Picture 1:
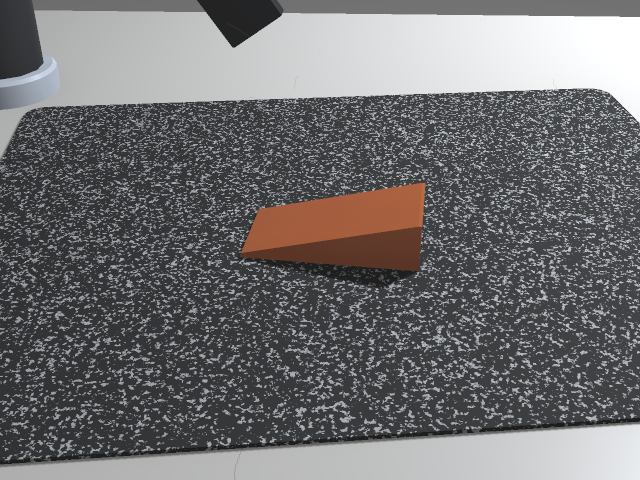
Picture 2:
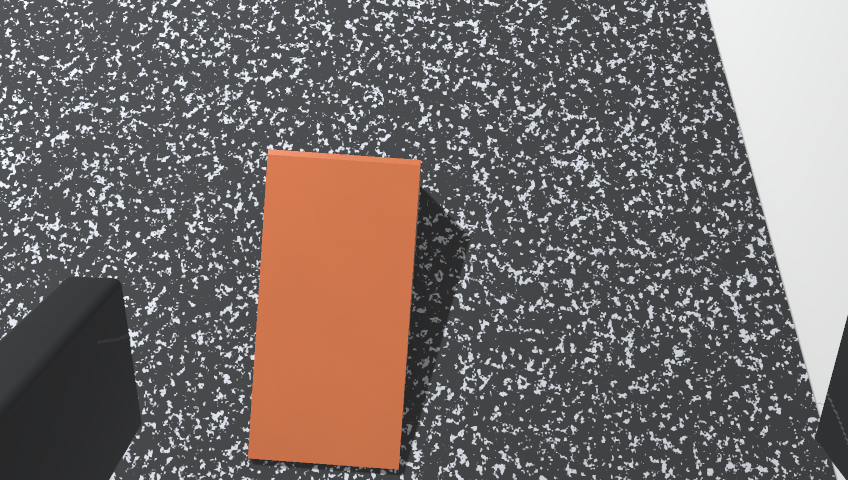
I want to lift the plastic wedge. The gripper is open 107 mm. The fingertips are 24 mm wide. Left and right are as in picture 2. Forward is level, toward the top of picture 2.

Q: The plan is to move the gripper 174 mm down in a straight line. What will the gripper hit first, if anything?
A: The plastic wedge
